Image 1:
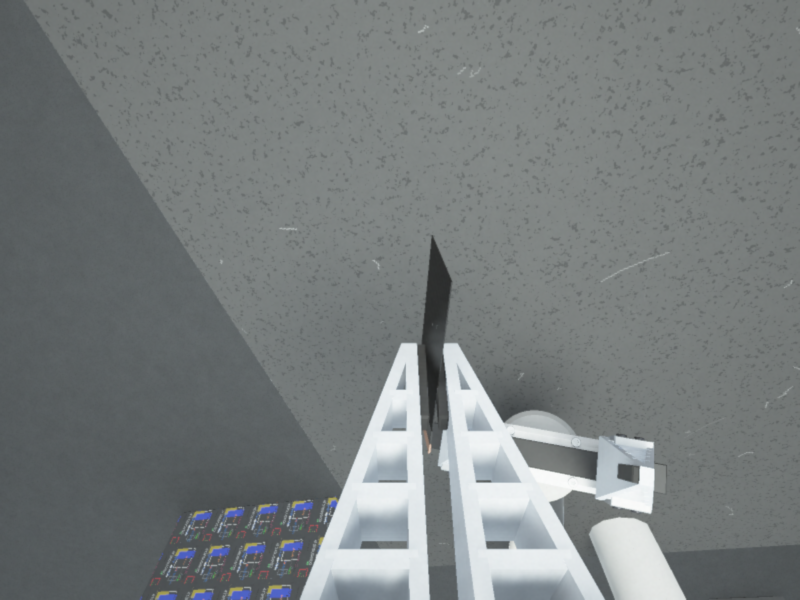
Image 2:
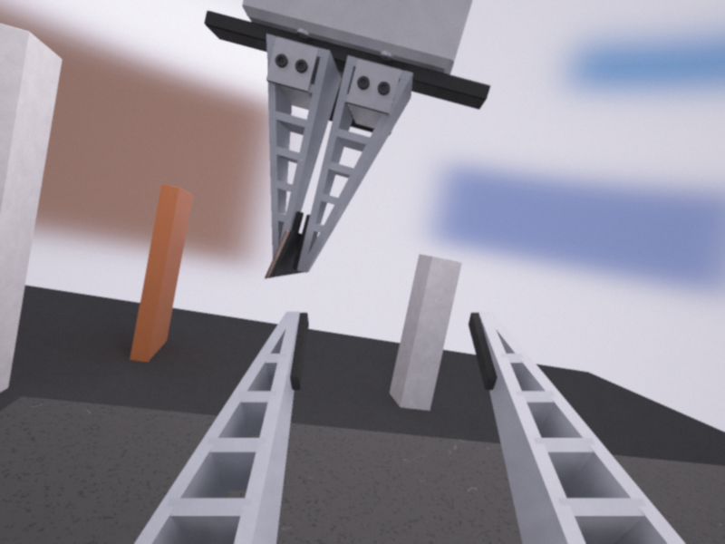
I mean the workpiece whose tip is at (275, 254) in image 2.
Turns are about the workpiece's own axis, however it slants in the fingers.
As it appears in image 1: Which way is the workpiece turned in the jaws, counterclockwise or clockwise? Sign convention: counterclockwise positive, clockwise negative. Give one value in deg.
9
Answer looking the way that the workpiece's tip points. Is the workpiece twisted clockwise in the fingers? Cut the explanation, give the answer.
No
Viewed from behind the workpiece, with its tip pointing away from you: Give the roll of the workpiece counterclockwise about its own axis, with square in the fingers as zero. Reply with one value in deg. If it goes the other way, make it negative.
9
